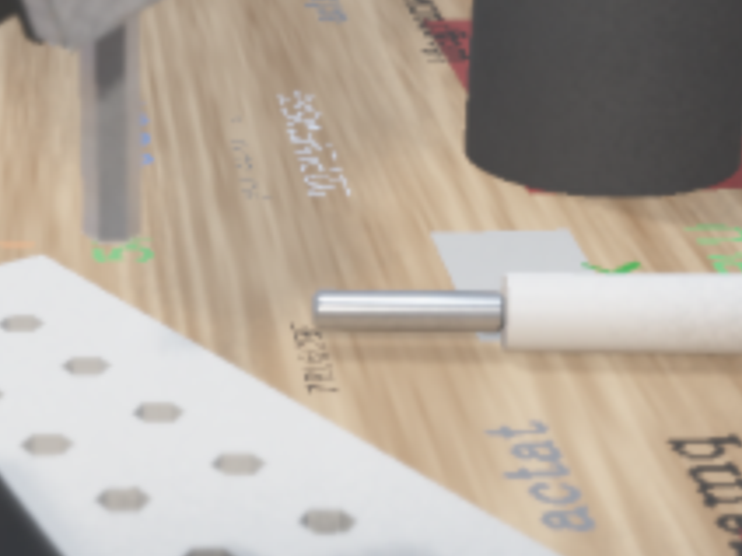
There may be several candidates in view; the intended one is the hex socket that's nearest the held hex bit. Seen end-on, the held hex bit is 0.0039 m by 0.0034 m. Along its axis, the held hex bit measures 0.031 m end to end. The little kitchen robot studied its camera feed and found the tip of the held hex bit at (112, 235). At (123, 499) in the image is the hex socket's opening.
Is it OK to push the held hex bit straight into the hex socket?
Yes. It's lined up and straight, so slide it straight in.

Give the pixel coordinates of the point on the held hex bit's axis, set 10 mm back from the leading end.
(110, 88)

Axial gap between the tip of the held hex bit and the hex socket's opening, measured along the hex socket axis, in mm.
19.4 mm

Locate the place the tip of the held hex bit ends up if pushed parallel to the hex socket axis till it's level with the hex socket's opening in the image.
(116, 497)
